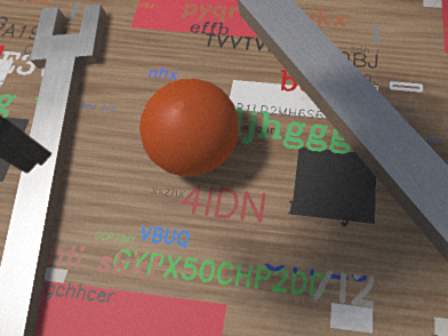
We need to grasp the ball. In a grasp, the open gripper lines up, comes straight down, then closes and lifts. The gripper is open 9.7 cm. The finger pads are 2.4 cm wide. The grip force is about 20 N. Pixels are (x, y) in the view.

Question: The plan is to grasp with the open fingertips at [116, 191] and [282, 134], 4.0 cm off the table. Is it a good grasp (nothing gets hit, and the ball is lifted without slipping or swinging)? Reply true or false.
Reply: false
